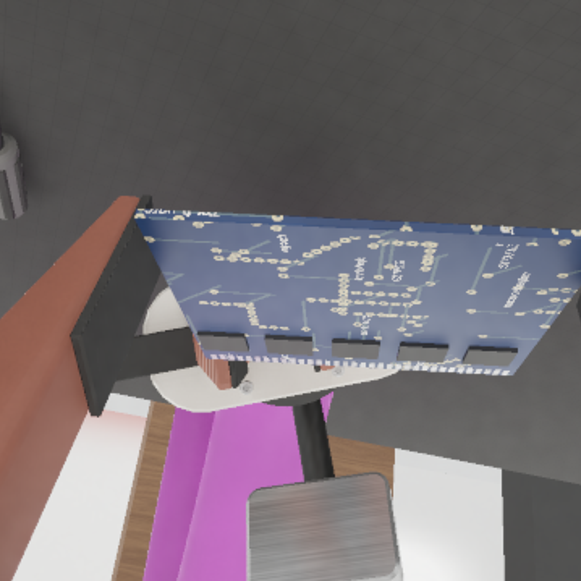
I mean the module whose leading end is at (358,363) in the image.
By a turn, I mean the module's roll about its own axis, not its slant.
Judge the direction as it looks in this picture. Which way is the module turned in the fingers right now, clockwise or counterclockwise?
counterclockwise
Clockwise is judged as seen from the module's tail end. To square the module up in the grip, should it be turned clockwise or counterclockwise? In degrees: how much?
2 degrees clockwise
